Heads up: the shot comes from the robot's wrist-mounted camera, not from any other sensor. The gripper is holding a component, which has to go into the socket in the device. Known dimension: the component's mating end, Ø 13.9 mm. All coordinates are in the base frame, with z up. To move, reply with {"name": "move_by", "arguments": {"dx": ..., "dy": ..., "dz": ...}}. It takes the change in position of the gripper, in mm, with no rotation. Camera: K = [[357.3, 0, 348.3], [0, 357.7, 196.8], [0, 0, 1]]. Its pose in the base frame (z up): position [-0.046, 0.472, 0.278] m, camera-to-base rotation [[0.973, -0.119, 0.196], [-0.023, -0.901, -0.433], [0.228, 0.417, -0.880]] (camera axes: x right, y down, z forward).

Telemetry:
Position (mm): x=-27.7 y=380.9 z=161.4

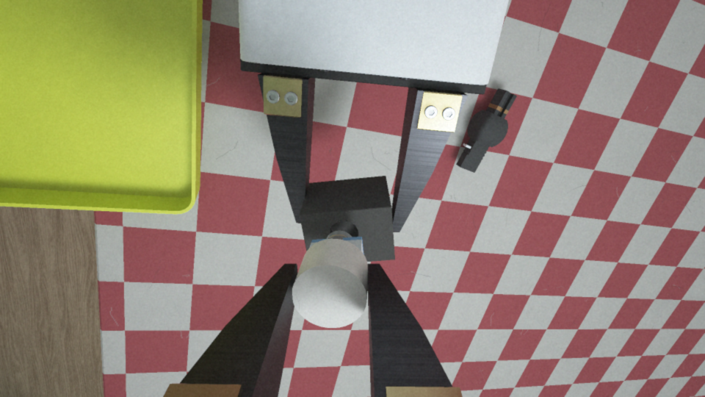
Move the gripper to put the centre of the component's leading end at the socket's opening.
{"name": "move_by", "arguments": {"dx": 3.2, "dy": 1.3, "dz": -5.7}}

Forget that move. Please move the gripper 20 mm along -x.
{"name": "move_by", "arguments": {"dx": -20.0, "dy": 0.0, "dz": 0.0}}
